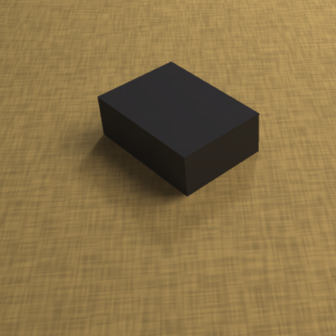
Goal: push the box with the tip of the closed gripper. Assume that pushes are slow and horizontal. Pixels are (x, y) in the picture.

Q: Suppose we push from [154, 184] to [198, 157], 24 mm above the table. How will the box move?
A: It slides, and turns counterclockwise by about 15° (seen from above).
